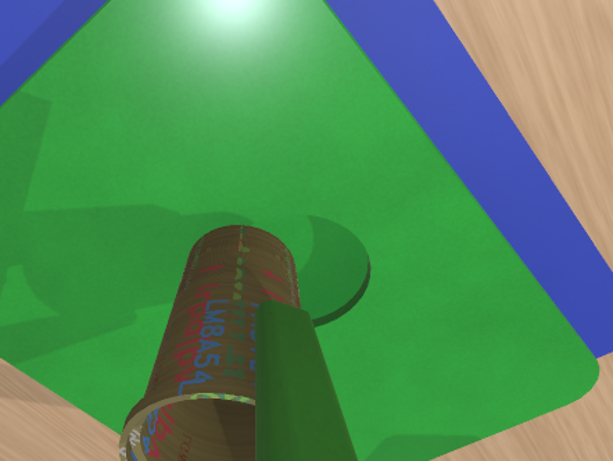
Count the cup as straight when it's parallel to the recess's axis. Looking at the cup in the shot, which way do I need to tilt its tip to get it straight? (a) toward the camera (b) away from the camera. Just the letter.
a

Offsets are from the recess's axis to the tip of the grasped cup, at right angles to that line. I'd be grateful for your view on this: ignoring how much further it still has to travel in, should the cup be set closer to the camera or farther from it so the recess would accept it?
farther

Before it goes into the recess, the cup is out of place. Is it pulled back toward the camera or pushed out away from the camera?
Pulled back

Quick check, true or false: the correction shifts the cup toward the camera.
False

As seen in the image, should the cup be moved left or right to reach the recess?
Right

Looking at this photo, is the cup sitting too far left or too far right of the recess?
It's sitting too far left.

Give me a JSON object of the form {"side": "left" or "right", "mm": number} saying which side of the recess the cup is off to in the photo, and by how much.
{"side": "left", "mm": 11}

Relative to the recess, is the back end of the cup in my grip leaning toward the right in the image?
No

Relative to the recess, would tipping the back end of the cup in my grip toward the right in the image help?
Yes

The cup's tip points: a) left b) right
b
